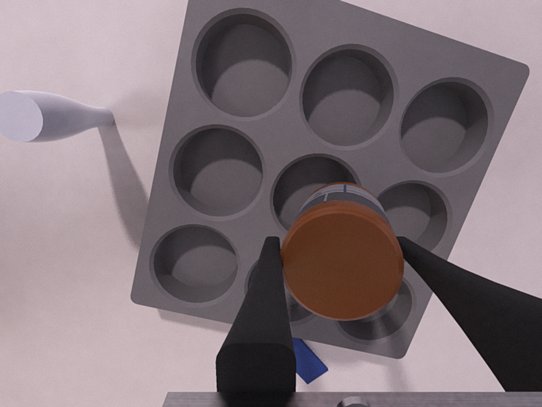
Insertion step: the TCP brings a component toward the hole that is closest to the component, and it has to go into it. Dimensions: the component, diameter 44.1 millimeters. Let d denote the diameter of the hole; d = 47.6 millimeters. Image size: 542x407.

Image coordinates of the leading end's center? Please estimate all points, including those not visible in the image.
(341, 223)

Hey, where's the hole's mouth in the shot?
(316, 200)

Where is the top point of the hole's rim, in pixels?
(318, 157)

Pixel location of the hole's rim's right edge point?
(359, 200)

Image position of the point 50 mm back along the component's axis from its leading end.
(339, 259)

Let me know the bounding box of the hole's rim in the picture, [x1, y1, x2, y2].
[273, 157, 359, 241]

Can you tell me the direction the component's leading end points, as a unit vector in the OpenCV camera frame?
[0.22, -0.22, 0.95]

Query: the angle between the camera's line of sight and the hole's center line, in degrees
18°

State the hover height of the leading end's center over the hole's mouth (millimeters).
10.5 mm

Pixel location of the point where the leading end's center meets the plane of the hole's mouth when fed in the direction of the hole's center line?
(336, 217)

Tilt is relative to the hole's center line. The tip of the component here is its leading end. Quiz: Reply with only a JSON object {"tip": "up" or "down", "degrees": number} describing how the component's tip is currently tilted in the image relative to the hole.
{"tip": "down", "degrees": 2}

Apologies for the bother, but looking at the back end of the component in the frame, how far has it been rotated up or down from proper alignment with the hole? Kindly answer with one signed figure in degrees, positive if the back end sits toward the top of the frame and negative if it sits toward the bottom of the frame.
+2°

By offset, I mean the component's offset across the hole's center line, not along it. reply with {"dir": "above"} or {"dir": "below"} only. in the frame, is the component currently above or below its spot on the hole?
{"dir": "below"}

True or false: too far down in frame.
True

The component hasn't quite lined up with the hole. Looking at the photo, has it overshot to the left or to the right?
It has overshot to the right.

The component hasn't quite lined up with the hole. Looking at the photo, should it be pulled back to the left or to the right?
It should be pulled back to the left.

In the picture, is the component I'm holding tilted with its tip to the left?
No

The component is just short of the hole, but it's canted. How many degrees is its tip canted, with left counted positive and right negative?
-16°
